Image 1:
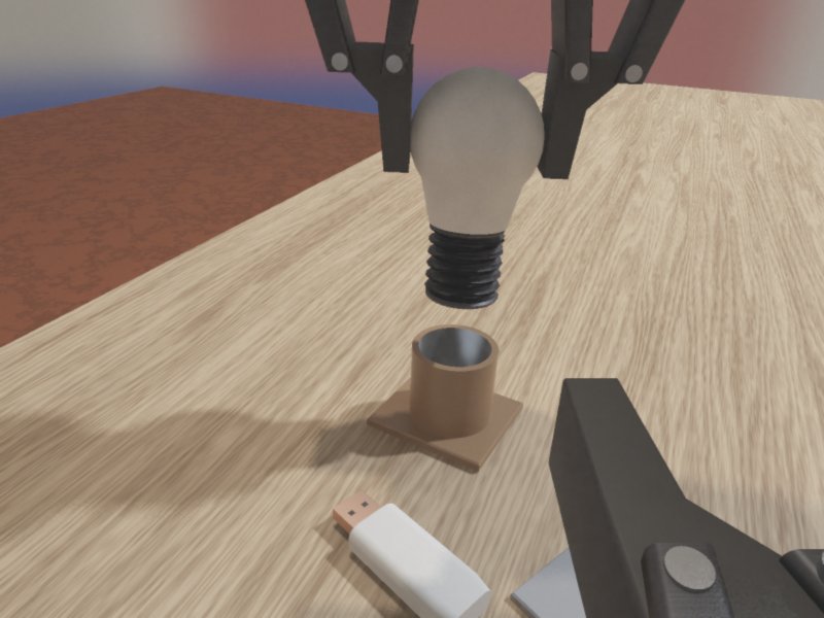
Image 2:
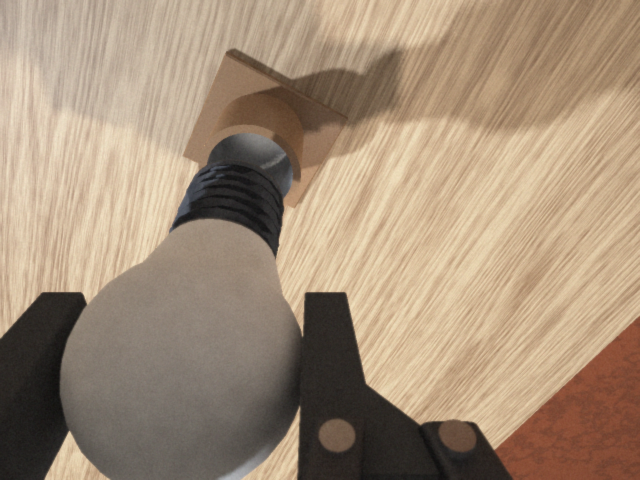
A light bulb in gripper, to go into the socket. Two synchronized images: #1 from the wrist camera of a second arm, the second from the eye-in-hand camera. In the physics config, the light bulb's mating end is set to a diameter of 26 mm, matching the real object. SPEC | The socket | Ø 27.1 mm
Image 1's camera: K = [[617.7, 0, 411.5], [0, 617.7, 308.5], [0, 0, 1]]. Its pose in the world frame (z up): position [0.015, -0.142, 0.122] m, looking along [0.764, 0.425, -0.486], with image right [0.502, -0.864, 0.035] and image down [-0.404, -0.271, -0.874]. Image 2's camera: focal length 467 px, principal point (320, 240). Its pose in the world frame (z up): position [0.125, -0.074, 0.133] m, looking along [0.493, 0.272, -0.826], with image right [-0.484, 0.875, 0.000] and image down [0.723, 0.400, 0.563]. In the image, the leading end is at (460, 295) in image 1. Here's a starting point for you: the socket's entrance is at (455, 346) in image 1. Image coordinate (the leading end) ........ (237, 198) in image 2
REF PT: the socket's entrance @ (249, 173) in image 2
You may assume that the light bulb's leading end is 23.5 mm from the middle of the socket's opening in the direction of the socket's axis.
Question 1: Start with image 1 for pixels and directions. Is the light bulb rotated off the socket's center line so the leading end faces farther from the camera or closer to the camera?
Closer

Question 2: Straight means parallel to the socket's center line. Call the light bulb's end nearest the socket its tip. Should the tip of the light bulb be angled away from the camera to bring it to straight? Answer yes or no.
yes

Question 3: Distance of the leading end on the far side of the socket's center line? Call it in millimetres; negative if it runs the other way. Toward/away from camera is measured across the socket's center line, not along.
-4.3

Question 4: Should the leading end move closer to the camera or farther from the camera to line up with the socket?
Farther

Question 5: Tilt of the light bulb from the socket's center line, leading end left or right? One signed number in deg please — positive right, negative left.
-1

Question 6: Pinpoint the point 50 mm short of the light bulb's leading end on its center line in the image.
(475, 148)

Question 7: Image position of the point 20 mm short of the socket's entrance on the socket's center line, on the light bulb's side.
(459, 298)

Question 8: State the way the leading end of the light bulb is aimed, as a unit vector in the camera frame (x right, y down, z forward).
[-0.06, 0.92, 0.39]

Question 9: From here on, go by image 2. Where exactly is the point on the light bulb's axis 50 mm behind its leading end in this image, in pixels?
(195, 352)

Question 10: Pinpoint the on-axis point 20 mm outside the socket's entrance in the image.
(241, 205)

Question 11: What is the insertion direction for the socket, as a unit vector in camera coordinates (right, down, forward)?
[0.00, -0.56, 0.83]

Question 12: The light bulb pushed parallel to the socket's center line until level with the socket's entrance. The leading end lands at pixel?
(248, 161)

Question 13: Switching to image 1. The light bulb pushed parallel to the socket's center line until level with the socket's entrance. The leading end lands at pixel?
(456, 352)

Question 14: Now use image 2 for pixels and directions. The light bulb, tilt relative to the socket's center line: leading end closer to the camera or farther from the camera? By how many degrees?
Closer, 6°

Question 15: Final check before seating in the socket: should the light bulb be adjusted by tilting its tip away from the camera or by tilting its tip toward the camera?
It should be adjusted by tilting its tip 6° away from the camera.
